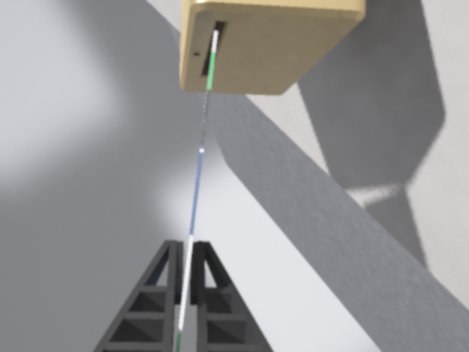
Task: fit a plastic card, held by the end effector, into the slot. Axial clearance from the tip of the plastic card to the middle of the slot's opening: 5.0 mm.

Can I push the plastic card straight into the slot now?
No. Swing the plastic card's back end 5° right and 7° farther from the camera, pivoting on its tip. Turn it 3° clockwise, as seen from its back end. Then slide it straight in.
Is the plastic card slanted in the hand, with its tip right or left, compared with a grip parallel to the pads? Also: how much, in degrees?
right, 6°
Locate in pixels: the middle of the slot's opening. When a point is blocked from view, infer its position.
(211, 54)
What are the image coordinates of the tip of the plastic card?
(210, 70)
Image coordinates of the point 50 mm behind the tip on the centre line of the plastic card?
(192, 224)
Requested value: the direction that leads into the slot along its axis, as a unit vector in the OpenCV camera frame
[0.03, -1.00, -0.07]
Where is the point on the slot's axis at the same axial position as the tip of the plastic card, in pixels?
(211, 70)
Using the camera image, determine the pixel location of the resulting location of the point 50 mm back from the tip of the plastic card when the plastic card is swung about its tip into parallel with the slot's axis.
(206, 226)
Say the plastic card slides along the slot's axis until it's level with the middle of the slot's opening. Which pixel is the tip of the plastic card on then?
(211, 54)
